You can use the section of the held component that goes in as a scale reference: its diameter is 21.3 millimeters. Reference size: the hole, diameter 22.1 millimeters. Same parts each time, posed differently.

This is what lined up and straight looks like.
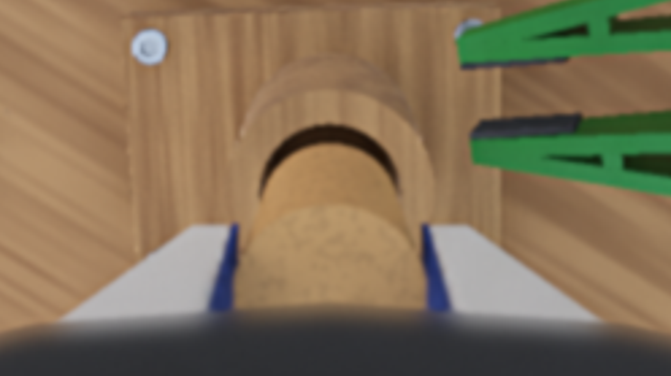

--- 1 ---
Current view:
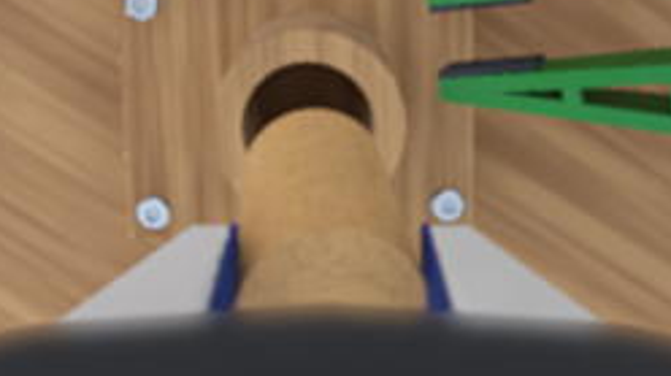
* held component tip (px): (313, 173)
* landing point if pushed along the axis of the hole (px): (315, 139)

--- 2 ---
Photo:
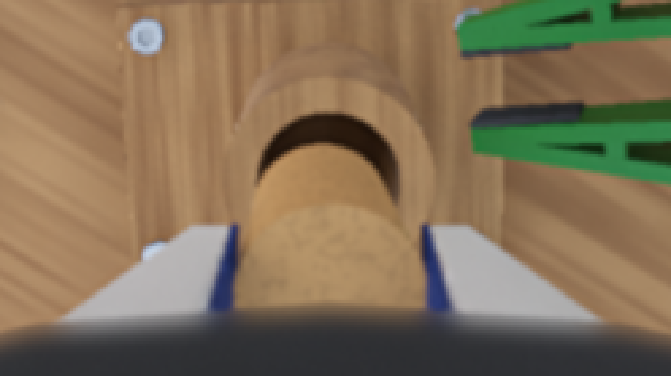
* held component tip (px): (321, 211)
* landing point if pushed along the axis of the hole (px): (321, 197)

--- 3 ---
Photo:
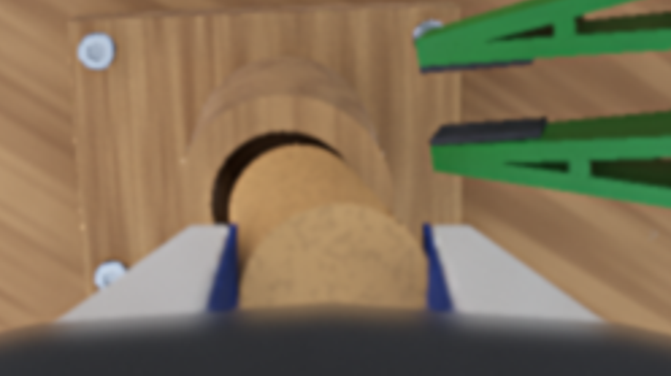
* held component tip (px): (297, 212)
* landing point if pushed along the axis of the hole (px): (297, 207)

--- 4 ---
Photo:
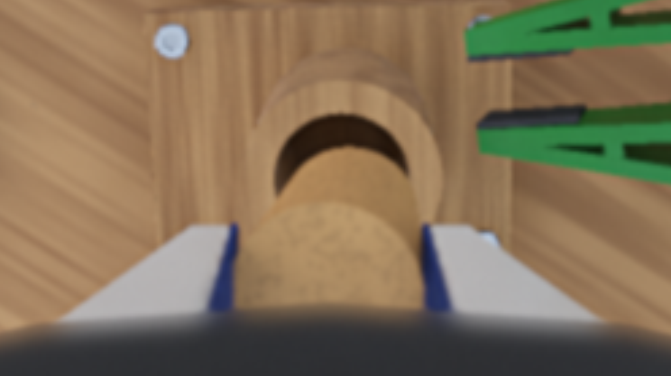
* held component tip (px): (350, 214)
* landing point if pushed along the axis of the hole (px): (351, 185)

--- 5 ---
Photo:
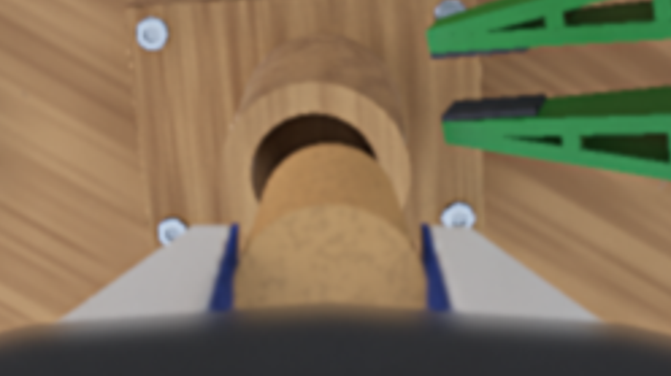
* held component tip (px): (330, 211)
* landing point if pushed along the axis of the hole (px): (333, 154)

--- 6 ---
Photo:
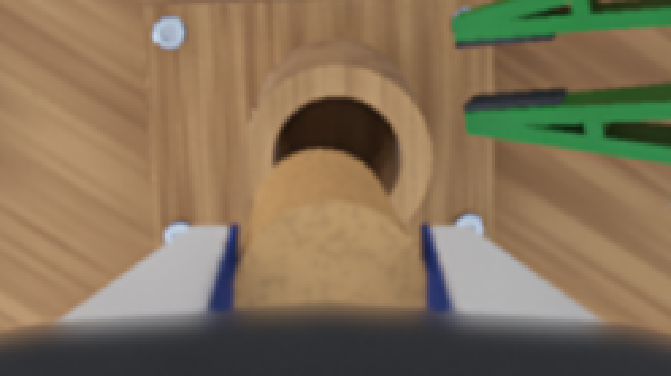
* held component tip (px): (320, 216)
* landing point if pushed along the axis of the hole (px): (321, 173)
